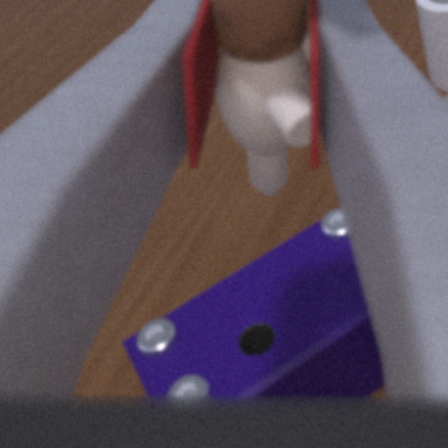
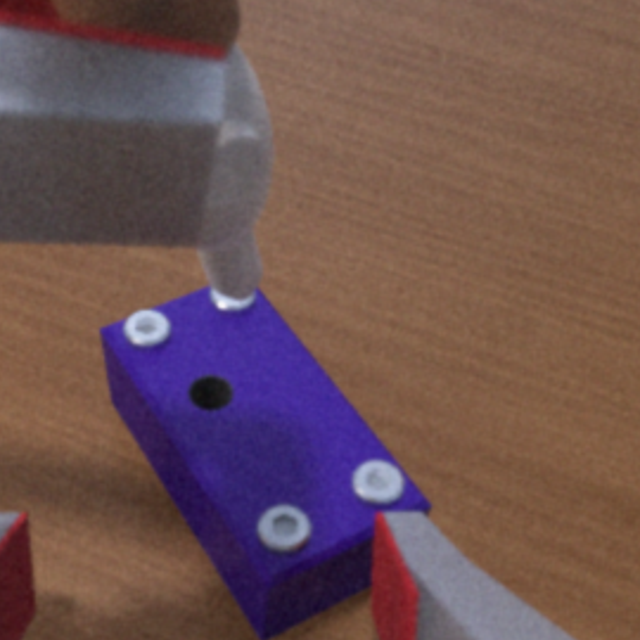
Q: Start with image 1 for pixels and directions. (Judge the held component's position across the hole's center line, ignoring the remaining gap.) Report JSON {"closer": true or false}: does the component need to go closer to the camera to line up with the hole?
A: {"closer": true}
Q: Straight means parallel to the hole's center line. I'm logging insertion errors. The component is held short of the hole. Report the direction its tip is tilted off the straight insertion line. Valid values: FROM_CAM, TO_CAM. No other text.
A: FROM_CAM
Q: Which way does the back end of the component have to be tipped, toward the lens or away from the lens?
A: Away from the lens
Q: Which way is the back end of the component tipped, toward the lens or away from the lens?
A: Toward the lens
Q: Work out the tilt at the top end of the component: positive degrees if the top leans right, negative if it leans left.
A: +8°
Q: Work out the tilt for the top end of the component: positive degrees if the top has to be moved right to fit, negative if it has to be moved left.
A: -8°
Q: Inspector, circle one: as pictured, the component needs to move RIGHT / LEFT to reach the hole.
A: Left
